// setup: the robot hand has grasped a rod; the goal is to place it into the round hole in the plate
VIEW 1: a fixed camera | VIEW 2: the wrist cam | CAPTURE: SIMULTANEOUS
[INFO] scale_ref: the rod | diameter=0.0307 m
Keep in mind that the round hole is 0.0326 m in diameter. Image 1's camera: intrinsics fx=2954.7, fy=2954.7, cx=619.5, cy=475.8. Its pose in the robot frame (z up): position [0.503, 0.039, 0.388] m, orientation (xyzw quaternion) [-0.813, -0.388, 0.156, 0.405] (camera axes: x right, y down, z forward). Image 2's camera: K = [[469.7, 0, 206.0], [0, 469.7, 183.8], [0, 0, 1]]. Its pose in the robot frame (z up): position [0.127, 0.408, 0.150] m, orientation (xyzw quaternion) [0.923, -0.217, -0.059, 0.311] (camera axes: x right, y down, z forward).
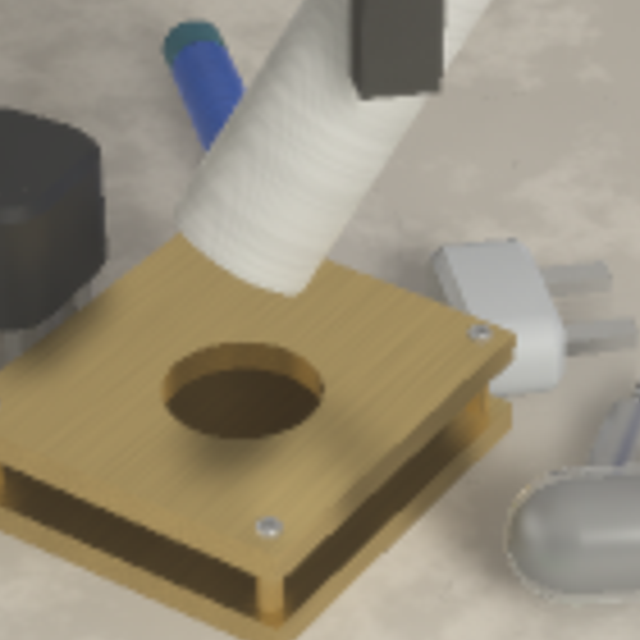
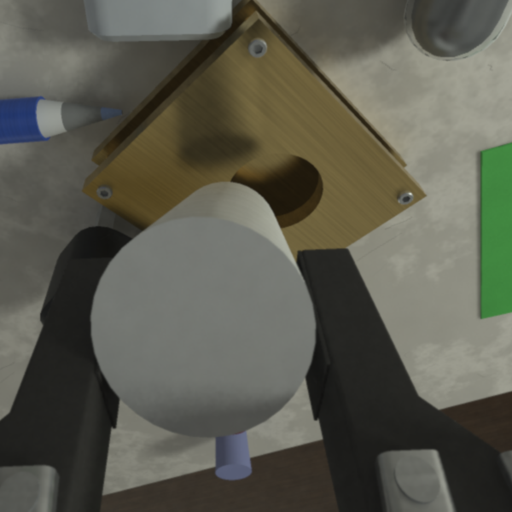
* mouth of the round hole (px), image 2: (274, 193)
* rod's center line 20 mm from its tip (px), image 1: (290, 167)
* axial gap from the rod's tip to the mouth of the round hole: 22.0 mm
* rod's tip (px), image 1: (239, 247)
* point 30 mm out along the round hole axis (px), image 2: (289, 258)
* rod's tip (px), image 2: (225, 233)
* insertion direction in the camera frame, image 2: [-0.03, -0.60, 0.80]
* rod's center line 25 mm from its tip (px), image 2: (220, 250)

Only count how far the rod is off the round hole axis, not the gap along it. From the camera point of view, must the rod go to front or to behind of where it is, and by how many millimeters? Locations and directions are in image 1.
To front, 18.3 mm

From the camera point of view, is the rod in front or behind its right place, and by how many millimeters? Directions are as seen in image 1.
Behind, 18.3 mm
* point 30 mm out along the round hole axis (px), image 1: (239, 266)
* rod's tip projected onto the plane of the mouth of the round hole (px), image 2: (221, 188)
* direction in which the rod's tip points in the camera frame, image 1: [-0.55, 0.78, 0.31]
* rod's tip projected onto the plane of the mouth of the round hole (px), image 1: (241, 335)

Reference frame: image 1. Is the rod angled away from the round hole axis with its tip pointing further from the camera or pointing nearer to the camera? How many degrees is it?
12.2° nearer

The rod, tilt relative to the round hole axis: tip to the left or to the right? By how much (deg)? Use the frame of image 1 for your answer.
31.5° left

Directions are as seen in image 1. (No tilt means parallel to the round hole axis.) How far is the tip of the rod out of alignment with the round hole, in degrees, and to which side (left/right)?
31.5 degrees, left
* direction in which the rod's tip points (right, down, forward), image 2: [0.08, -0.07, 0.99]
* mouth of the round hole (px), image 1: (242, 389)

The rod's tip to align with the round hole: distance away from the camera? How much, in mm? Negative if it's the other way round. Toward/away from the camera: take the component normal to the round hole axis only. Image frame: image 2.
5.8
